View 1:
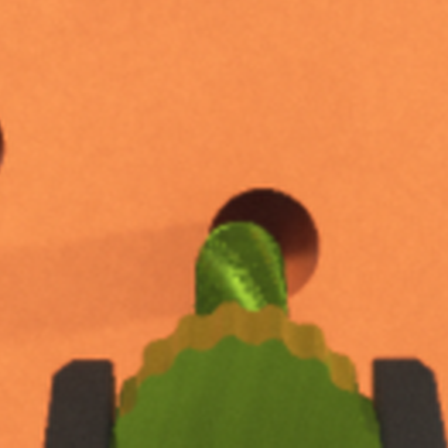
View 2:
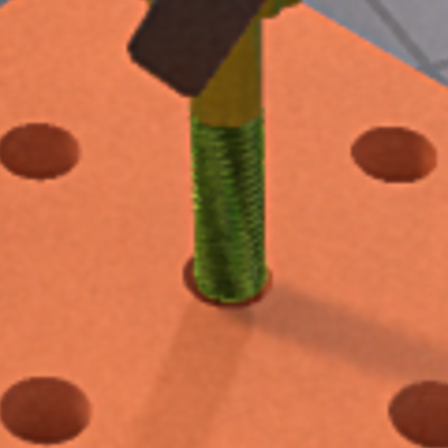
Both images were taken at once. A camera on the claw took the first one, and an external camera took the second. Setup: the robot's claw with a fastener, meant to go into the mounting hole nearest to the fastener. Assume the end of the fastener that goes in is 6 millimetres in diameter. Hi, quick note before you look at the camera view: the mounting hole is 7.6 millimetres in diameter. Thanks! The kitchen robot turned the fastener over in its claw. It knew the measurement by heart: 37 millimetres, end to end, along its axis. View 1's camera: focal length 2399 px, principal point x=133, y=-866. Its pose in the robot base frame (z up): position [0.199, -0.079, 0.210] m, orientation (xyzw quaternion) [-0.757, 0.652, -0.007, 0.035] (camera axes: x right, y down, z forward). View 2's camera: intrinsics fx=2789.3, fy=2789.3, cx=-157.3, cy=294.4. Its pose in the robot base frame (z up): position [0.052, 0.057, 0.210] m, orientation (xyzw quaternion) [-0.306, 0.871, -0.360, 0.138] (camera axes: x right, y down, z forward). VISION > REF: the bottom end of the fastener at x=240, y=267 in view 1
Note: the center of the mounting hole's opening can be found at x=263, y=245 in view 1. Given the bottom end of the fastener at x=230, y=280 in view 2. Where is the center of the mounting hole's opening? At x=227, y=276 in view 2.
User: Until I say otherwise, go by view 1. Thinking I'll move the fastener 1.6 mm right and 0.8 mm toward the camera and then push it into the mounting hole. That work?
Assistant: No. Swing the fastener's tail end 5.9° away from the camera, pivoting on its tip. Then make that move, and slide it straight in.
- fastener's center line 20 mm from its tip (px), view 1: x=242, y=370
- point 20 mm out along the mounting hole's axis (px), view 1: x=269, y=382
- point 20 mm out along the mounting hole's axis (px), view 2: x=247, y=95
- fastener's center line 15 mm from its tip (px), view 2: x=227, y=140
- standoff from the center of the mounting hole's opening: 1.3 mm
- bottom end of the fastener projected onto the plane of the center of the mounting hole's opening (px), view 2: x=229, y=291
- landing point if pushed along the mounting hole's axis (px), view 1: x=240, y=259
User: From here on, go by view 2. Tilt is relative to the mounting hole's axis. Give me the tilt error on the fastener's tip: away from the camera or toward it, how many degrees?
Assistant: Toward the camera, 2.0°
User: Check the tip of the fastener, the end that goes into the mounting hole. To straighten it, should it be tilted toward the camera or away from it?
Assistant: Away from it
